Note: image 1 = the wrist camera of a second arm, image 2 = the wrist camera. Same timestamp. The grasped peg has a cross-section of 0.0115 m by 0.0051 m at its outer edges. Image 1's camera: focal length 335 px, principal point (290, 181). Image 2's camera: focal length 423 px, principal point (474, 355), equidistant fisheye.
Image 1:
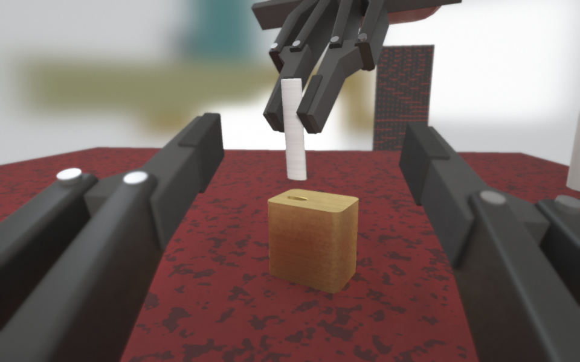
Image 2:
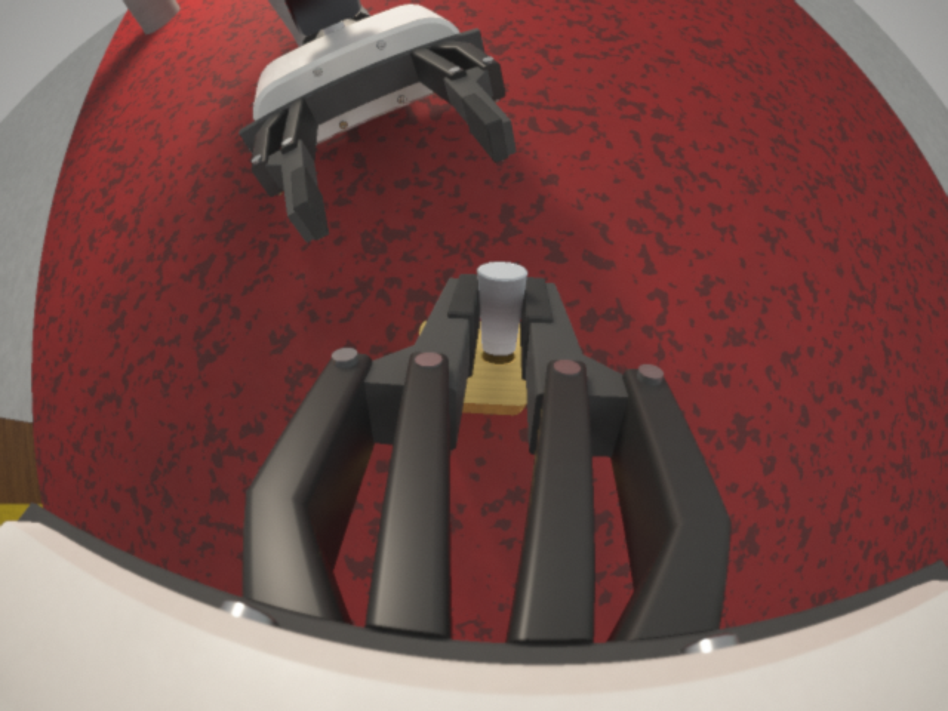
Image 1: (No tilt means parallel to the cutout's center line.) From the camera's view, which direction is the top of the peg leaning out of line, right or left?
Left

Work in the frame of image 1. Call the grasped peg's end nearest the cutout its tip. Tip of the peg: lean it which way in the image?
Left

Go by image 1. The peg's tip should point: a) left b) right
a

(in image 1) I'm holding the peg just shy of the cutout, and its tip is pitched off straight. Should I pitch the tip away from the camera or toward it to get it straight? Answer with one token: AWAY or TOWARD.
TOWARD

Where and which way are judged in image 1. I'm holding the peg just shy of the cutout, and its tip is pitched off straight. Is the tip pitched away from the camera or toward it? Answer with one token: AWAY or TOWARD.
AWAY
